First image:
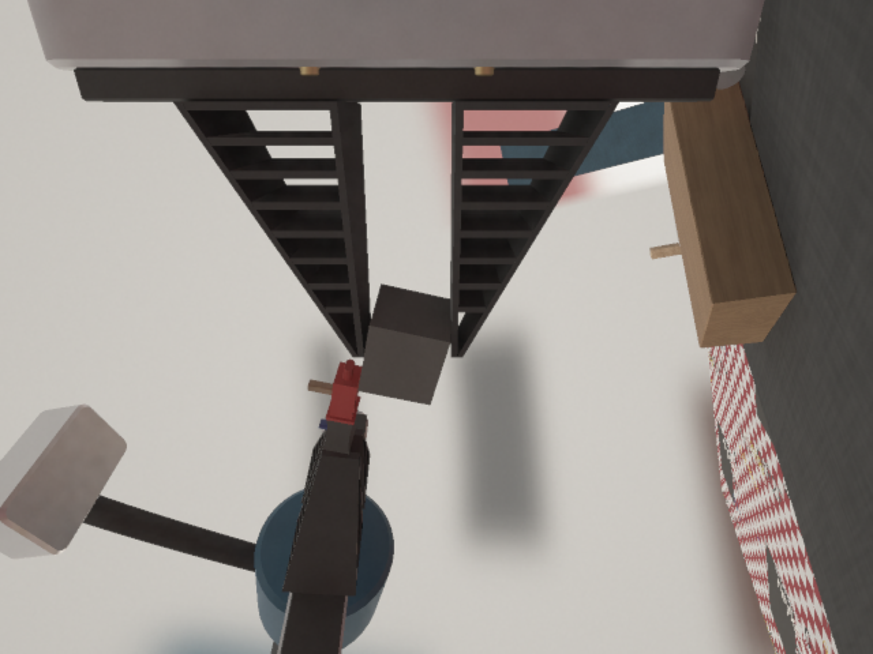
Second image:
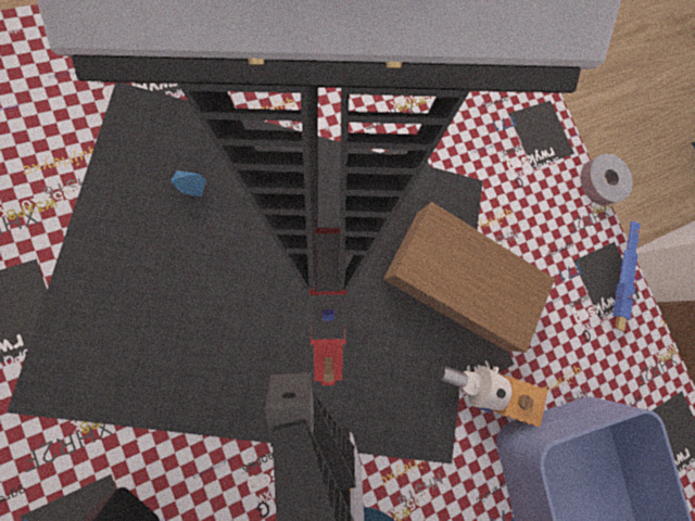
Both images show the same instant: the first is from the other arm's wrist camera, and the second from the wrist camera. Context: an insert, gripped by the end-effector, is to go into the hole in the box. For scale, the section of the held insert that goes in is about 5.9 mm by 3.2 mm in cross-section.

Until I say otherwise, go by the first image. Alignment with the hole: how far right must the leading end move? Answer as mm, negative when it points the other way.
10.6
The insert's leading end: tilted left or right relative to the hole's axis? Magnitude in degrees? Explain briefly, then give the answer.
Leading end at [349, 365]
50 mm back along its center line: [337, 449]
If it were straight, that would be at [336, 452]
The difference has a component of 0.5 px right
At about 2.49 px/mm, that's 0.5 / 2.49 = 0.2 mm
Its rear end leans asin(0.2 / 50) = 0° that way
So: 0 deg
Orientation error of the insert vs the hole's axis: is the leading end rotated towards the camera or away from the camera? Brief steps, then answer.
Leading end at [349, 365]
50 mm back along its center line: [337, 449]
If it were straight, that would be at [336, 452]
The difference has a component of 3.7 px away from the camera
At about 2.08 px/mm, that's 3.7 / 2.08 = 1.8 mm
Its rear end leans asin(1.8 / 50) = 2° that way, so its leading end points towards the camera
So: towards
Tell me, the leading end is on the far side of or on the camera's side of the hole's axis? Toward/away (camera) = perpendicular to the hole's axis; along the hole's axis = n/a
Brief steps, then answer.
The first image: leading end at [349, 365], hole at [382, 374]
The second image: leading end at [328, 382], hole at [289, 394]
Let g be the gap along the axis, d the offset away from the first image's camera, and s the offset to the right in the first image
s ≈ -10.6 mm
In the first image it looks -0.8 mm out along the axis: 0.71 g - 0.7 d - 0.04 s = -0.8
In the second image it looks 15.5 mm across the axis (right is positive): 0.98 d + 0.21 s = 15.5
Solving: g = 16.1 mm, d = 18.1 mm
So: far side
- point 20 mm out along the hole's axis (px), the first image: [373, 418]
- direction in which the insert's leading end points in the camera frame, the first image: [0.22, -0.74, -0.64]
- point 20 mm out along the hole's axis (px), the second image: [285, 358]
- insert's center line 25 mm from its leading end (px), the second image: [328, 329]
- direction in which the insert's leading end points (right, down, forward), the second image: [-0.02, 0.91, 0.41]
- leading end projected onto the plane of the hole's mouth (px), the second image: [329, 413]
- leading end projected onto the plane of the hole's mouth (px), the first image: [355, 328]
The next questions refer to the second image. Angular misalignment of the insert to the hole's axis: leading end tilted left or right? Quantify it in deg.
2 deg left
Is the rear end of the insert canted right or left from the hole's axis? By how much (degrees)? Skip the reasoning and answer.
2 deg right
